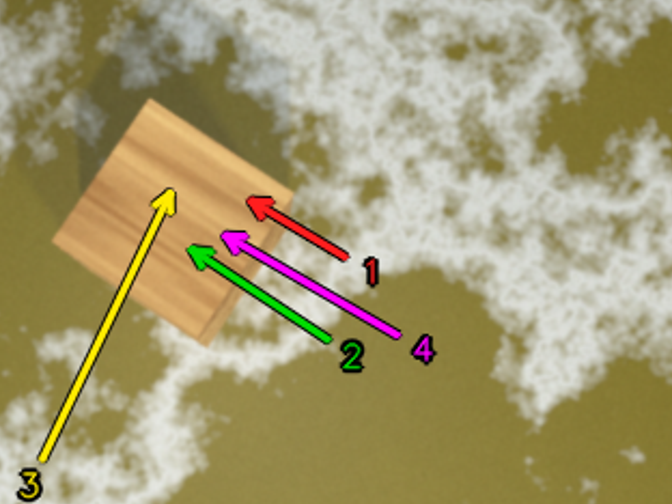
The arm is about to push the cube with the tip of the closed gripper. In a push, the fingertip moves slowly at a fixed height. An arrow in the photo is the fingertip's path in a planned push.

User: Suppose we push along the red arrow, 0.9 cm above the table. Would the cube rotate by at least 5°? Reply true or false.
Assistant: true
